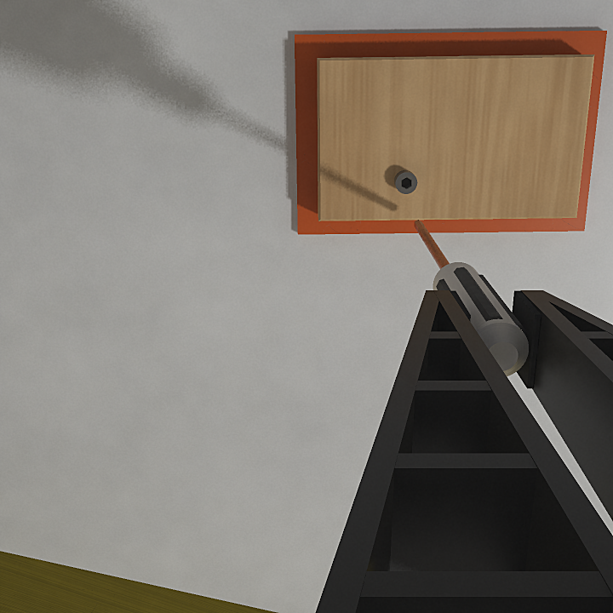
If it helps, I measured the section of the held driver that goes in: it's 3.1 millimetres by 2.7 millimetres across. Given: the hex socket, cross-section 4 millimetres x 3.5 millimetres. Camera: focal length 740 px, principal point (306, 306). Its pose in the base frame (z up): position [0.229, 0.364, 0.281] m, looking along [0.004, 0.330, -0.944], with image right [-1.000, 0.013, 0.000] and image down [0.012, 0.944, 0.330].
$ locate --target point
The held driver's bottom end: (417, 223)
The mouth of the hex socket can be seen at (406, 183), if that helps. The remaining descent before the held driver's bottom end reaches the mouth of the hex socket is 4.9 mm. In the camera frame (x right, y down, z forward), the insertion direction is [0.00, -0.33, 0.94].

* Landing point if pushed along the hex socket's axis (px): (415, 220)
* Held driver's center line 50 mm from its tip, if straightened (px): (442, 262)

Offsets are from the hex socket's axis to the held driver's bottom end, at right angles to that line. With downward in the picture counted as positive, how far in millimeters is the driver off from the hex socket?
+13 mm

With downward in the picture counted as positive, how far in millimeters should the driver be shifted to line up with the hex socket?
-13 mm

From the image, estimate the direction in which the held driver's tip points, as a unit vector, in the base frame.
[0.00, 0.00, -1.00]

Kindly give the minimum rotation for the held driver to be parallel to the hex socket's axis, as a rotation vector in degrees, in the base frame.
[0, 0, 0]

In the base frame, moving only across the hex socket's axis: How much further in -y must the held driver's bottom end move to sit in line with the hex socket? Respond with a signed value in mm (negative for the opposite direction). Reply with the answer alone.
13

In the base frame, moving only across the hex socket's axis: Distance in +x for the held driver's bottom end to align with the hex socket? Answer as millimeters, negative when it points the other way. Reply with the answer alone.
4

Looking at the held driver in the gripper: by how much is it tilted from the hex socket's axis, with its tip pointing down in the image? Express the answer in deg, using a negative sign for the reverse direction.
0

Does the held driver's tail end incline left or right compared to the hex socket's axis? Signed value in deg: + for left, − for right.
0
